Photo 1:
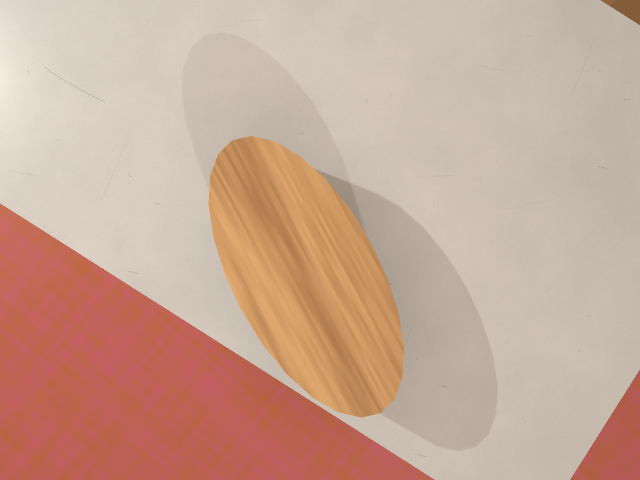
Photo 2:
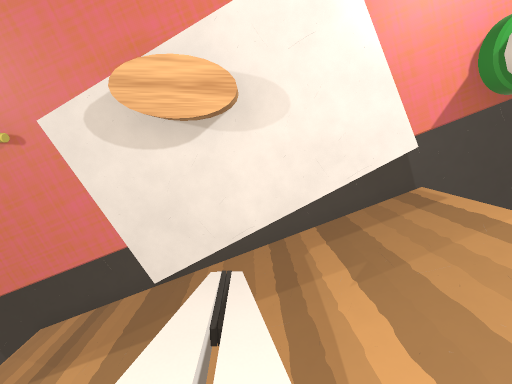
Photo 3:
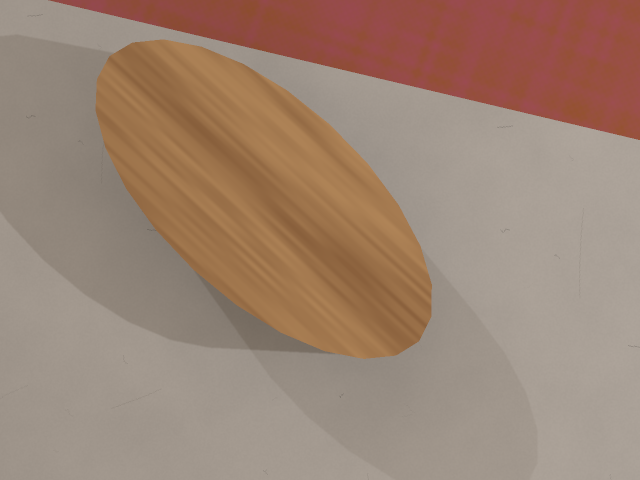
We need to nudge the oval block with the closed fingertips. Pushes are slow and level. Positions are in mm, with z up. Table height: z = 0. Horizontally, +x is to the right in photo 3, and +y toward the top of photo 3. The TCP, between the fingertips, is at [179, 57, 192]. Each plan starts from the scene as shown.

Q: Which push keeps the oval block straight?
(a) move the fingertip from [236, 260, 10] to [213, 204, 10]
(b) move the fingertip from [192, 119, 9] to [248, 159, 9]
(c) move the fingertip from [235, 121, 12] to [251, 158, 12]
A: (a)

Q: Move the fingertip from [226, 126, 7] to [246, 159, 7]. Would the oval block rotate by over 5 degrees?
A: Yes

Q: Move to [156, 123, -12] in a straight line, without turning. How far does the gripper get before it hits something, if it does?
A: About 203 mm

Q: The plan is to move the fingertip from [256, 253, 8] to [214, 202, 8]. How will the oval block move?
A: It slides along with almost no turn.

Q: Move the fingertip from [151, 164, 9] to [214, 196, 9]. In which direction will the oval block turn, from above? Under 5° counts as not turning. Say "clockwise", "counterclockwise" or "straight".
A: straight

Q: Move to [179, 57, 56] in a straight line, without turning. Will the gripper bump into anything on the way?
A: No

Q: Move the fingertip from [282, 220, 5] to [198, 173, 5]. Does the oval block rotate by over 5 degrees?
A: Yes.

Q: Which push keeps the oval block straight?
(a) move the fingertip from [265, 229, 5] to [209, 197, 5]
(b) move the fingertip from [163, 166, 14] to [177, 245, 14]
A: (a)

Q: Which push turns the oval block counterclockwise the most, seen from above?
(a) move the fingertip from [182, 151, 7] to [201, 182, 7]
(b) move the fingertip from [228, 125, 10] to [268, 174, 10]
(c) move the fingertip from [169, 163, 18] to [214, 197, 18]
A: (b)

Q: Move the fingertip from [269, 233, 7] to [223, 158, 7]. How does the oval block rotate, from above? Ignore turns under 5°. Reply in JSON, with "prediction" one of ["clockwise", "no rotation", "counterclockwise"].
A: {"prediction": "clockwise"}

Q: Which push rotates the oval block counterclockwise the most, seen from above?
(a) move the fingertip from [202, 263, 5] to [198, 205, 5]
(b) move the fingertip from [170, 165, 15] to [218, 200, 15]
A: (a)
